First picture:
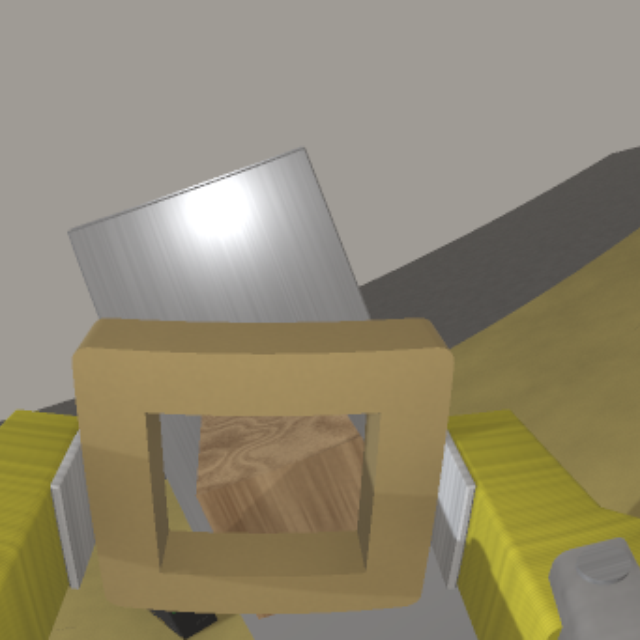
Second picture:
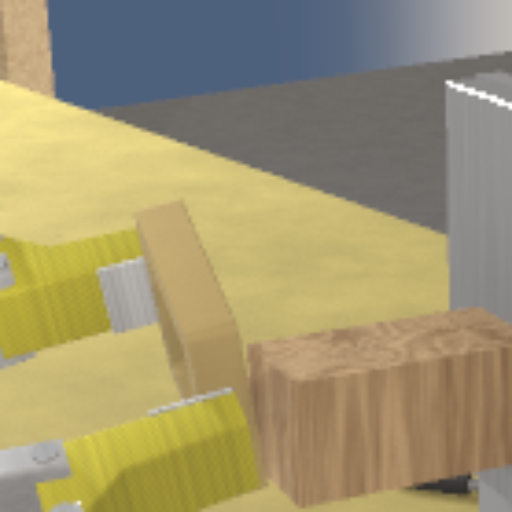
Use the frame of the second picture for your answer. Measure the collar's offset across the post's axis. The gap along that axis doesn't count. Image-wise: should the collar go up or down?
Down
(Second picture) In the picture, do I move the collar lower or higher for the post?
Move it lower in the picture.
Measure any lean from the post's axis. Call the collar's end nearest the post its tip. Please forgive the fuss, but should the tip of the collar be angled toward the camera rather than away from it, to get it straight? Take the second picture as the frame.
No
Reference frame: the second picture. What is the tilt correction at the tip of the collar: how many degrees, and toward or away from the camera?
11° away from the camera
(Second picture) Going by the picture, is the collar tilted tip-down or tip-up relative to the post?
tip-up
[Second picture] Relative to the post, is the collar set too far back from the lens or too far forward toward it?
Too far forward toward the lens, 5 mm.
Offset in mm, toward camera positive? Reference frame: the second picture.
5 mm
